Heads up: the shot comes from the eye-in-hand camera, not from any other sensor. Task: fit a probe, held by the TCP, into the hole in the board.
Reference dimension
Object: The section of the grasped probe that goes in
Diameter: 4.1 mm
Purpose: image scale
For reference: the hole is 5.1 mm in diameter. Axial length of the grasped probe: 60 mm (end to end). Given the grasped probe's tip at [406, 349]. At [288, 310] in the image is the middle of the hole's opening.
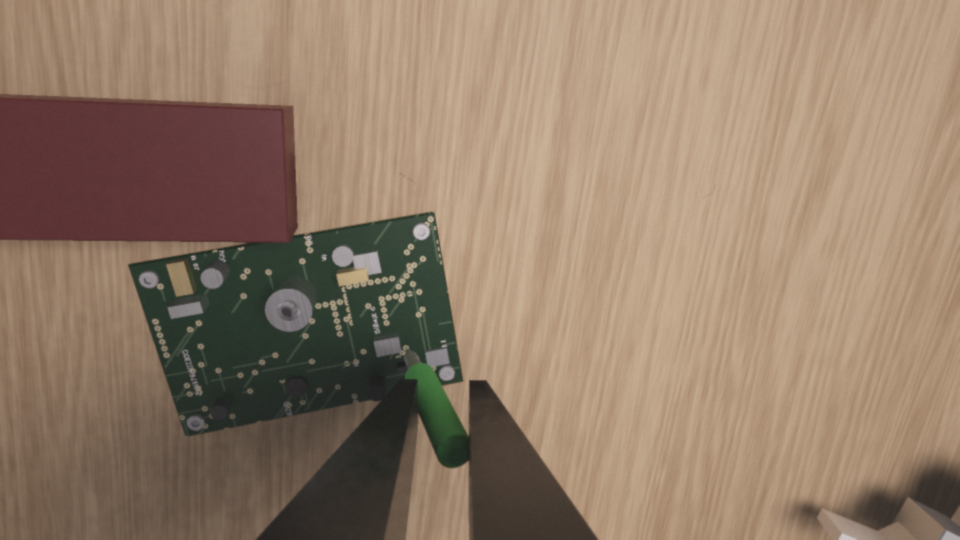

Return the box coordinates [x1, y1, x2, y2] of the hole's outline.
[280, 302, 297, 318]

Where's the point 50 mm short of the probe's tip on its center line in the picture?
[446, 433]

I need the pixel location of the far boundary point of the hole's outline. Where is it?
[287, 318]

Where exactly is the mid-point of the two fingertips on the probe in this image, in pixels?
[443, 401]

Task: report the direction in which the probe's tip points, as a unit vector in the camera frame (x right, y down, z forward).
[-0.29, -0.28, 0.91]

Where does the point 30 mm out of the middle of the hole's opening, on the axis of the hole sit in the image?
[272, 349]

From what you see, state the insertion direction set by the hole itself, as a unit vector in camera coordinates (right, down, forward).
[-0.14, -0.29, 0.95]

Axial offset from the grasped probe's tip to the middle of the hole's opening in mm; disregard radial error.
10 mm

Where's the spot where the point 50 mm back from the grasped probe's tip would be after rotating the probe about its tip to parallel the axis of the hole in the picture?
[413, 436]

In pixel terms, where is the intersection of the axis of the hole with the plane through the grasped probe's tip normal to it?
[283, 322]

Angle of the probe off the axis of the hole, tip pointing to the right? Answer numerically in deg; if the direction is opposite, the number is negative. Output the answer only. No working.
-8.8

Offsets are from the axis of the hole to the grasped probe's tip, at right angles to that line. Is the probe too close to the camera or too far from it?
Too far

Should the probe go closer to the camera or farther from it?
Closer

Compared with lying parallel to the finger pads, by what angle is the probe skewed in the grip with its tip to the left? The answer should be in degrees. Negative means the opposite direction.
+15.8

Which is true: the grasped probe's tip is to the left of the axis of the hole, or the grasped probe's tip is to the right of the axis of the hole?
right

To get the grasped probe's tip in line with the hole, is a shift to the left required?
yes
